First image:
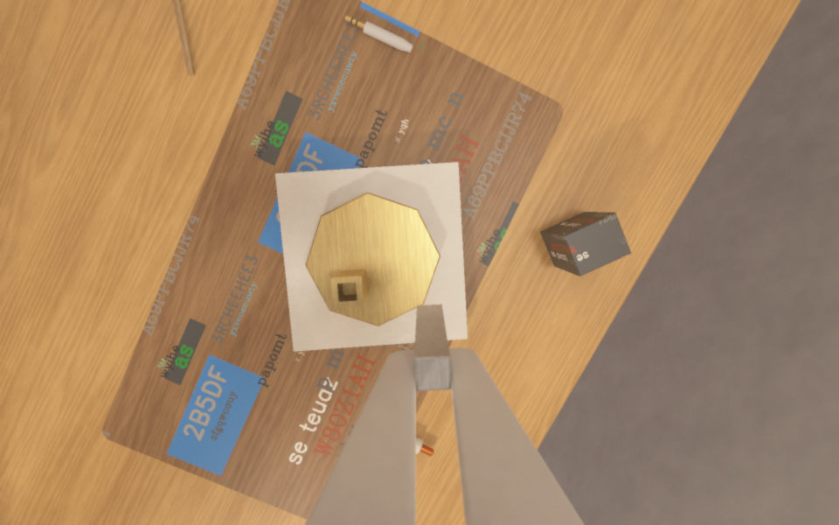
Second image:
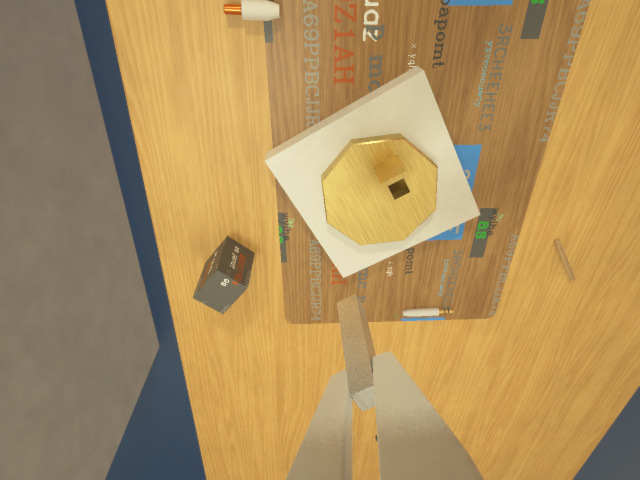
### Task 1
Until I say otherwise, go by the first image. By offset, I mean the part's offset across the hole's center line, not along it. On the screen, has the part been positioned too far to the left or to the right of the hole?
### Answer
It has been positioned too far to the right.
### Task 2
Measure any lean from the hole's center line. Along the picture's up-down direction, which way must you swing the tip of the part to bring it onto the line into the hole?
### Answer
Downward
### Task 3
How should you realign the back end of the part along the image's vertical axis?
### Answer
Tilt it up
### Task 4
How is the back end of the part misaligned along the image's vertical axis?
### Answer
Tilted down
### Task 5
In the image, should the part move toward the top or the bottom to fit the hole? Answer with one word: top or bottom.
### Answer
bottom
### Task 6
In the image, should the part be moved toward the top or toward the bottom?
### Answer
Bottom
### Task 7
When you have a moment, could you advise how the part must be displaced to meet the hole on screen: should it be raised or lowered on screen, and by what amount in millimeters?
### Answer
Lowered, 5 mm
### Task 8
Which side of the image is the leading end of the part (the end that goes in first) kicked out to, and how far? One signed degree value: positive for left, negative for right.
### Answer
-2.5°
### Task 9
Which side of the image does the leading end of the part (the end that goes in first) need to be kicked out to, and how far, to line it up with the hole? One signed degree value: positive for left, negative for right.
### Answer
2.5°
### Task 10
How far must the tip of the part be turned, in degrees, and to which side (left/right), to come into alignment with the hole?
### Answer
2.5 degrees, left
